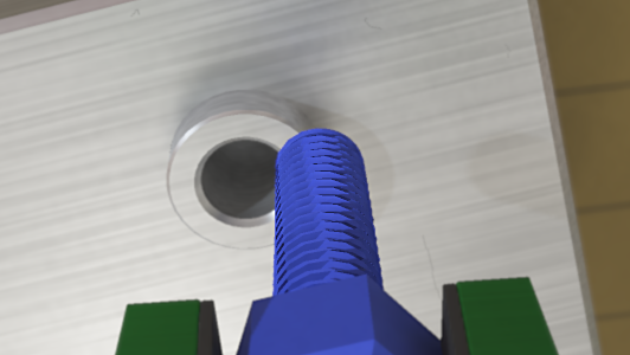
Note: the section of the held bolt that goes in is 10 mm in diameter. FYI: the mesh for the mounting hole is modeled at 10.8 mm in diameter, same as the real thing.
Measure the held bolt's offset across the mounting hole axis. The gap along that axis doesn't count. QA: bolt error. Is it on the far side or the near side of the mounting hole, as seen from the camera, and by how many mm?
Near side, 6.8 mm
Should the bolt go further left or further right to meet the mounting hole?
left
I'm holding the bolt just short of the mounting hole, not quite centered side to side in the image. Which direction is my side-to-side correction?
Leftward.
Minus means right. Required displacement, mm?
8.5 mm
